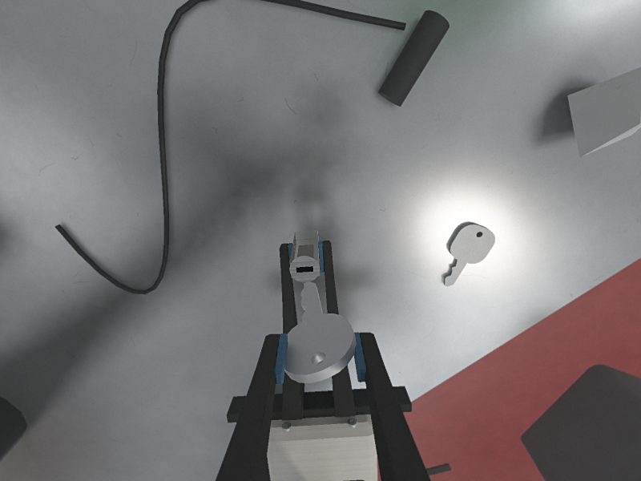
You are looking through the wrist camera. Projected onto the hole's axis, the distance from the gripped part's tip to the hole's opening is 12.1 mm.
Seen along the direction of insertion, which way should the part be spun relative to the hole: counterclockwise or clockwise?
It should be spun clockwise.

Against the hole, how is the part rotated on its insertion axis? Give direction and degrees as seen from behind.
Anticlockwise 16°

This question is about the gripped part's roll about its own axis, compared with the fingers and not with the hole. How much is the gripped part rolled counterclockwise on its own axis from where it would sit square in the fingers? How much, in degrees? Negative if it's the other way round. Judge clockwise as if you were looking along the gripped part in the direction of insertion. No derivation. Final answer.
19

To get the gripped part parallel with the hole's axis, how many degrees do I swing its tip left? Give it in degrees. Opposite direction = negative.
-6

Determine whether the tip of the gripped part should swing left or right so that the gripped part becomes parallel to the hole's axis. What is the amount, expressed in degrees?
6° right
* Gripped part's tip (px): [307, 284]
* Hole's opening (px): [304, 269]
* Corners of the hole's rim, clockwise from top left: [295, 267], [312, 266], [313, 271], [296, 272]
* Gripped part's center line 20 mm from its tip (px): [312, 316]
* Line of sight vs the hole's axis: 28°
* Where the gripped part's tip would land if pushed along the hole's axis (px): [307, 269]
